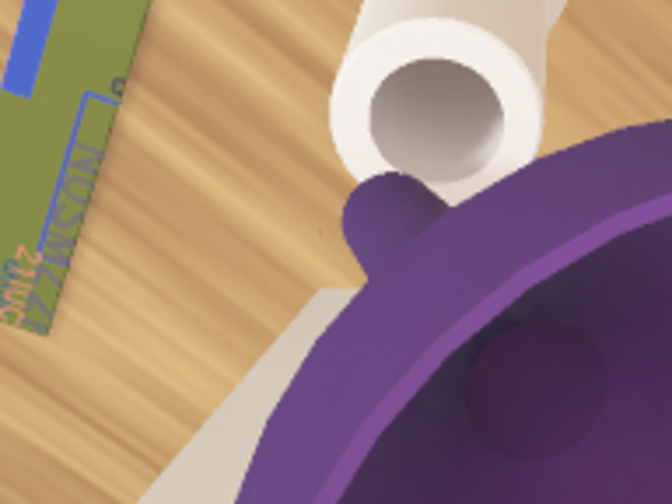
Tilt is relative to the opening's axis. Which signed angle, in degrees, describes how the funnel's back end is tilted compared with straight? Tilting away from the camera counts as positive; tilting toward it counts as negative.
-15°

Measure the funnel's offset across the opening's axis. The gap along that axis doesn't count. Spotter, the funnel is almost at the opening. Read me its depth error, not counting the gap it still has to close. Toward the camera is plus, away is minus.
-9.0 mm

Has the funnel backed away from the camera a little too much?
Yes

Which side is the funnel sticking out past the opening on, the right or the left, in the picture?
left

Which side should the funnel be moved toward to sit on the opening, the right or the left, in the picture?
right

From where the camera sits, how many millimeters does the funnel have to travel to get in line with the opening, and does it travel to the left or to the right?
2.2 mm, to the right

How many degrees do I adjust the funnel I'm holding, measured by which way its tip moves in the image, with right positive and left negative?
15°

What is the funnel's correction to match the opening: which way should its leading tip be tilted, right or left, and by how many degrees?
Right, 15 degrees

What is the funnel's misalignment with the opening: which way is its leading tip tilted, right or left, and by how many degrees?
Left, 15 degrees
